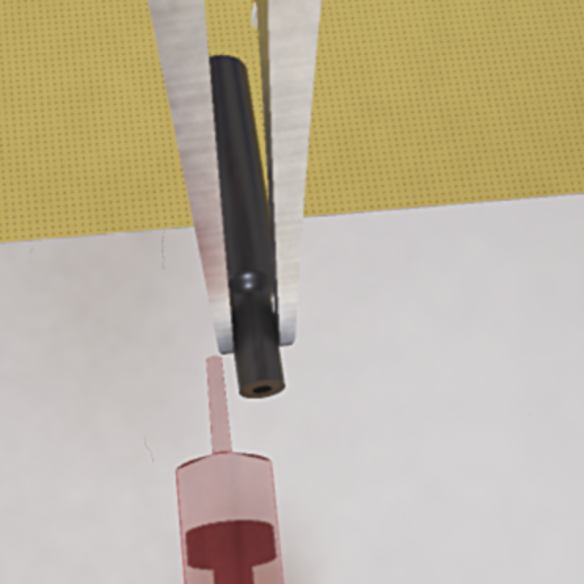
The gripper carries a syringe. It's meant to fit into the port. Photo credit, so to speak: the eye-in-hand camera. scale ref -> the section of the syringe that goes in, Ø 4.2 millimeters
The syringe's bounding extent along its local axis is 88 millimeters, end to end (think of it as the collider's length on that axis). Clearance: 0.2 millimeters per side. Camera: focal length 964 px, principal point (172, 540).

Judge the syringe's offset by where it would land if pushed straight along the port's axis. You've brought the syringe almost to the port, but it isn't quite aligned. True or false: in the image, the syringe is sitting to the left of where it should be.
True
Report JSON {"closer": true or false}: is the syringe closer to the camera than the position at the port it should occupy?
{"closer": true}
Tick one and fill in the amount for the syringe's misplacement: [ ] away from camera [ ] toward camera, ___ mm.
Toward camera, 21 mm
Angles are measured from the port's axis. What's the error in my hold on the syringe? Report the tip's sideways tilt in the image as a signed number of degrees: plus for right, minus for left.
2.5°
